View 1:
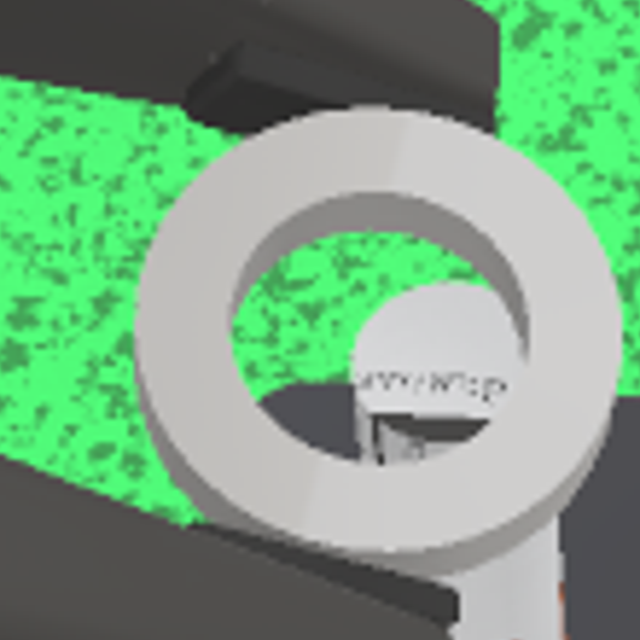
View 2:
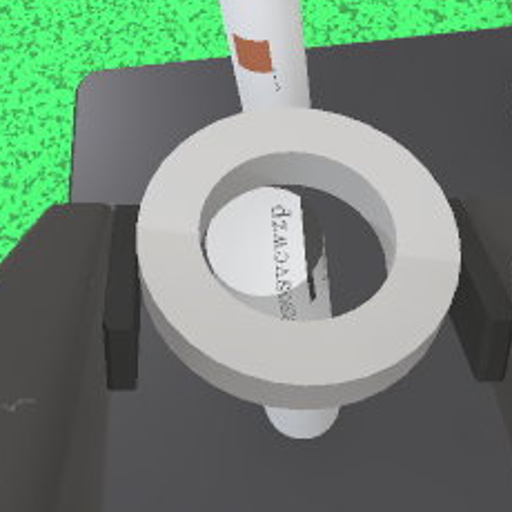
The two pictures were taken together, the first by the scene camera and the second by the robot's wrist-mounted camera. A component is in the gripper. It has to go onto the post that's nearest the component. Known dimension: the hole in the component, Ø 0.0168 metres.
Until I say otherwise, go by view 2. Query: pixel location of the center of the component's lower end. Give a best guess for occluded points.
(292, 261)
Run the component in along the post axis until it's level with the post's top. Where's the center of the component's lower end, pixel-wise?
(294, 274)
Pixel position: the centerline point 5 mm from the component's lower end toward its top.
(297, 231)
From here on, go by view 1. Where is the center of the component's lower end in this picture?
(375, 365)
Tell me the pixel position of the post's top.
(448, 362)
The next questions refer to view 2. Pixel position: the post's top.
(264, 239)
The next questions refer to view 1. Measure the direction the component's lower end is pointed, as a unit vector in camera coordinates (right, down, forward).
[-0.13, 0.35, 0.93]
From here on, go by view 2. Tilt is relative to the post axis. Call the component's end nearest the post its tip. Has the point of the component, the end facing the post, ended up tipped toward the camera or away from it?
Toward the camera
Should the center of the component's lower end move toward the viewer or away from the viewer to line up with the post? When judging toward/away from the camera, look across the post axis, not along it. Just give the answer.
Away
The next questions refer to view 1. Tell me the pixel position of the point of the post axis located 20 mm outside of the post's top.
(429, 154)
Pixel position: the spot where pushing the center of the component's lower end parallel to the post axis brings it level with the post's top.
(378, 396)
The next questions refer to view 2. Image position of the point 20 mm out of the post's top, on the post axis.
(238, 132)
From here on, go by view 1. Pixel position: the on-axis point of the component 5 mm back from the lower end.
(379, 328)
